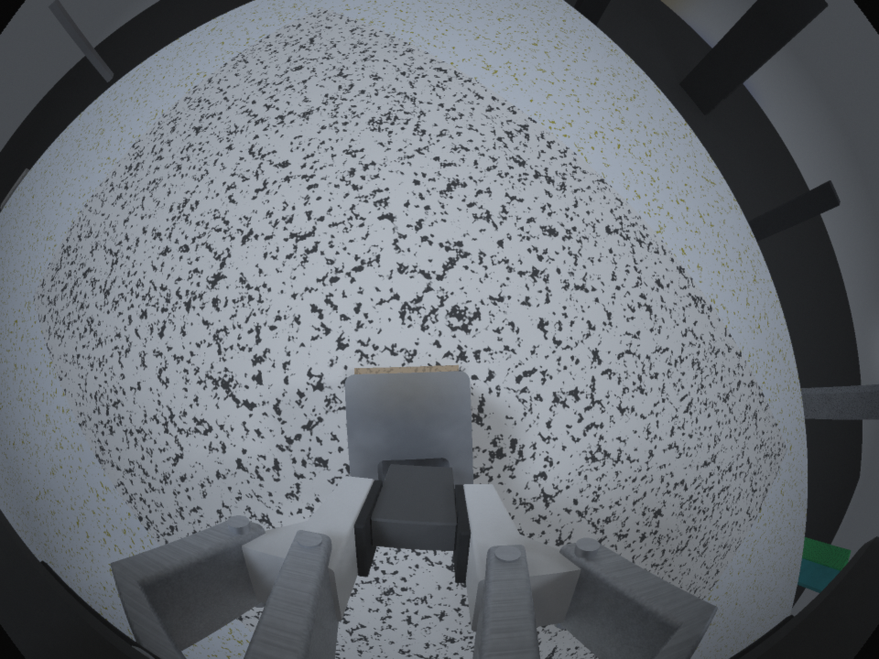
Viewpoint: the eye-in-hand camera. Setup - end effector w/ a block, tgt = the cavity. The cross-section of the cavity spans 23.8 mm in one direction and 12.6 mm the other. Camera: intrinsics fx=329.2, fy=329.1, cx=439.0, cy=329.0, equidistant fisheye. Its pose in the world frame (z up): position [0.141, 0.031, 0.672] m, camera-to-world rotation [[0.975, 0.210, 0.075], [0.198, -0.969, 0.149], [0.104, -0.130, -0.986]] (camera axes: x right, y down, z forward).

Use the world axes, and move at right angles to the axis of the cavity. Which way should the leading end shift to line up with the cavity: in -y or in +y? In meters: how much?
0.0020 m -y
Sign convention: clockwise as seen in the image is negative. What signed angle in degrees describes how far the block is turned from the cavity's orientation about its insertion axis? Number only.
-4
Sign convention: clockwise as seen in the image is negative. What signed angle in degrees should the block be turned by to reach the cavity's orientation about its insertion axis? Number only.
4
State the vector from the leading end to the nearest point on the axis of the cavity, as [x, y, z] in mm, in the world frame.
[-1.6, -2.0, 0.0]
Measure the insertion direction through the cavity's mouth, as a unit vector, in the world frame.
[0.00, 0.00, -1.00]
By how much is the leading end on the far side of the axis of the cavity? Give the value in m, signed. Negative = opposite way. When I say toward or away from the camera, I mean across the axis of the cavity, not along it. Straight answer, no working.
-0.0014
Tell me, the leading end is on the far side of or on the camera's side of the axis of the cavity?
Camera's side
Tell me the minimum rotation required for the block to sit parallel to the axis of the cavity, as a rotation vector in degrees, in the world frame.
[-8, 4, 0]
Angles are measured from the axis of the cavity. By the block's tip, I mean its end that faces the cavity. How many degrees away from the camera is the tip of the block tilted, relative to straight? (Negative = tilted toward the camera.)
-6°
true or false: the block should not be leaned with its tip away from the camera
false
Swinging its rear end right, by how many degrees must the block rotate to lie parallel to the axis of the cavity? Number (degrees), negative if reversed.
7
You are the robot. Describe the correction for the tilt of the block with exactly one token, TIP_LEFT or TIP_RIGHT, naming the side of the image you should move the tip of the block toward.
TIP_LEFT
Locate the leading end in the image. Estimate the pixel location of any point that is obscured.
[420, 477]
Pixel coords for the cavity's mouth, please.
[414, 477]
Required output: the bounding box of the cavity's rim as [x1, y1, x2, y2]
[377, 457, 450, 495]
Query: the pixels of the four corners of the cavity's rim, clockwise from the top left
[377, 460], [449, 457], [450, 492], [379, 495]
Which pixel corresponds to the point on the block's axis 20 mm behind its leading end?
[416, 508]
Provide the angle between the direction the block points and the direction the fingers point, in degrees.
0
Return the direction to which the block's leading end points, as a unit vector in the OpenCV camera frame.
[0.00, 0.01, 1.00]
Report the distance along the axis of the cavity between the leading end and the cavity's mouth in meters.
0.0051 m
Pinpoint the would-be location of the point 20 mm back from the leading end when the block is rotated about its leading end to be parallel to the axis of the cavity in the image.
[424, 500]
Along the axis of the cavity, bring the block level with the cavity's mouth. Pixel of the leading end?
[420, 472]
